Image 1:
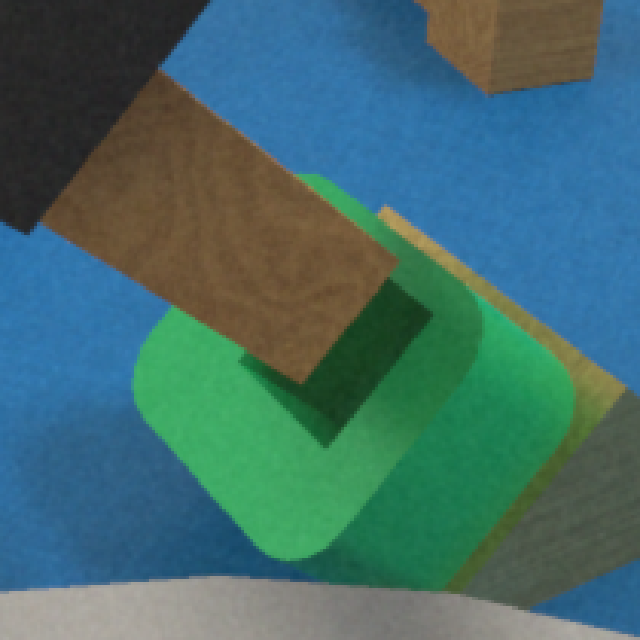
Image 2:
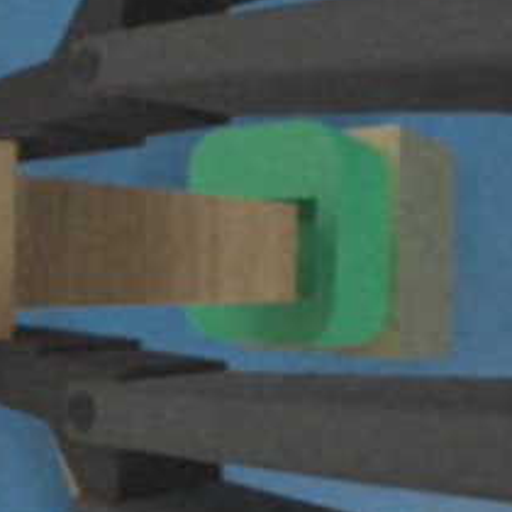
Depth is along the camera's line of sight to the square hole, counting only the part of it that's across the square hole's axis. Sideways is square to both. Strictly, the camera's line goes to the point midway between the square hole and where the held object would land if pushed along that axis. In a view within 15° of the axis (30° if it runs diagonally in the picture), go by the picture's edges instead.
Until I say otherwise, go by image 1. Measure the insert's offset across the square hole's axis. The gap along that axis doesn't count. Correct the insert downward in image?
Yes
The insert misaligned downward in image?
No
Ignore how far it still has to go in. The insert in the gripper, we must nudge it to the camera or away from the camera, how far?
Away from the camera, 2.1 mm.
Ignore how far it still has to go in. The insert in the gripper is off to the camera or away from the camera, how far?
To the camera, 2.1 mm.
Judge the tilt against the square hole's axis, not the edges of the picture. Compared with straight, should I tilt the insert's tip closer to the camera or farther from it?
Closer to the camera.
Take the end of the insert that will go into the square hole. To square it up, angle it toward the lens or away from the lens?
Toward the lens
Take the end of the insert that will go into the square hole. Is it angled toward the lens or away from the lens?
Away from the lens
